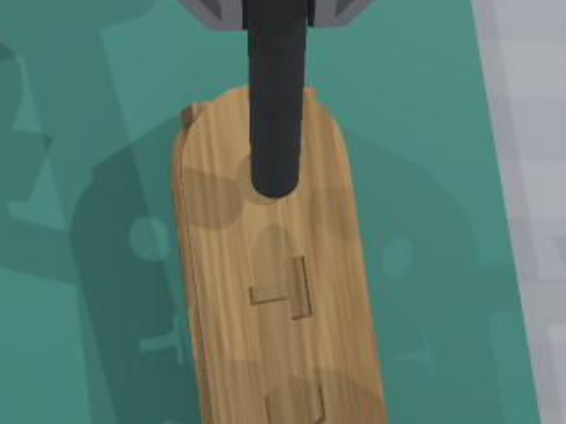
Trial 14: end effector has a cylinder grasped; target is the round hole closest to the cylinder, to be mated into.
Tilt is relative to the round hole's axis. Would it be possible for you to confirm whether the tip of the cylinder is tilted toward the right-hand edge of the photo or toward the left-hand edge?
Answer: It is tilted toward the right-hand edge.
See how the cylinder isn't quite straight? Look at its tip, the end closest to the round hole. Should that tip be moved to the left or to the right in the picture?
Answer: Left
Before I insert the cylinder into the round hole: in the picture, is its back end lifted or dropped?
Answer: Lifted
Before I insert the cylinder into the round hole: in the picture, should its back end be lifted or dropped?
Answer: Dropped
